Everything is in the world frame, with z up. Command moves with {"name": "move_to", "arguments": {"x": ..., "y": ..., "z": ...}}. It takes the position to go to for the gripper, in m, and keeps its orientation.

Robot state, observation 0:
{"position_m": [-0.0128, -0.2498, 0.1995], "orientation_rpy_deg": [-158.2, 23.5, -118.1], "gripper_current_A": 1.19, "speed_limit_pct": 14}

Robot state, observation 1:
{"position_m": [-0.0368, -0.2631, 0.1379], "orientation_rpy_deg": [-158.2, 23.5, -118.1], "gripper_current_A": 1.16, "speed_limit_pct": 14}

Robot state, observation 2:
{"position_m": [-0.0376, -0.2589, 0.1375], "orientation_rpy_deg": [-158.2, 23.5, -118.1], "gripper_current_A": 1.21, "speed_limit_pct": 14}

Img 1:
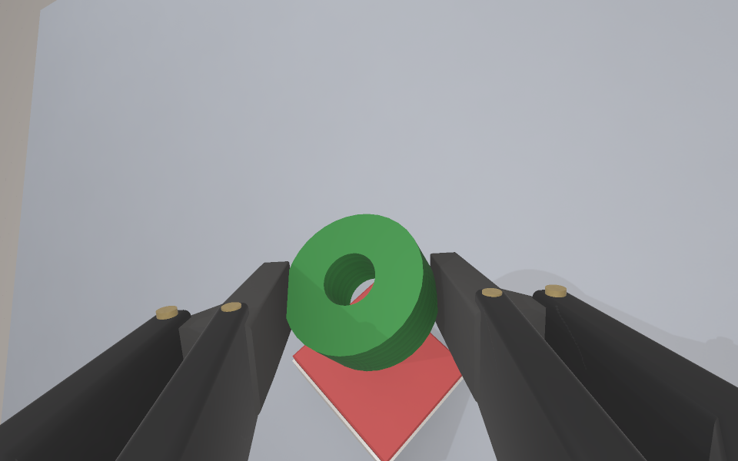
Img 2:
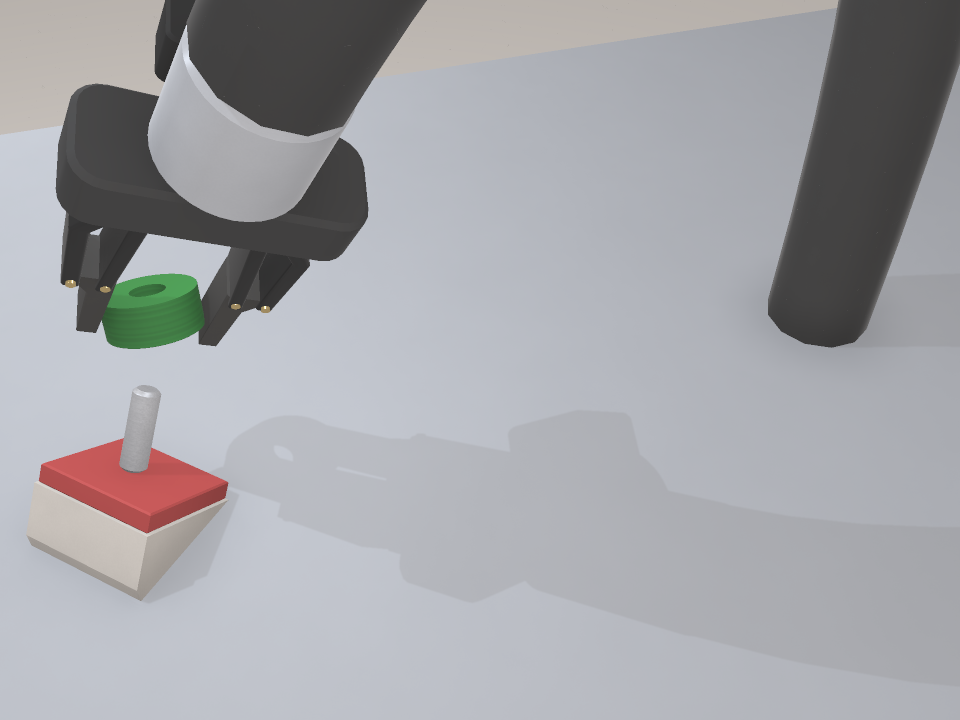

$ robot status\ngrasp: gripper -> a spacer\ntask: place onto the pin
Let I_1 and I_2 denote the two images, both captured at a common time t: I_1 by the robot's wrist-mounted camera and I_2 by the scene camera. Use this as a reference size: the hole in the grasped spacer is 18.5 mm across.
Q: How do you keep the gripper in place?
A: {"name": "move_to", "arguments": {"x": -0.0376, "y": -0.2589, "z": 0.1375}}
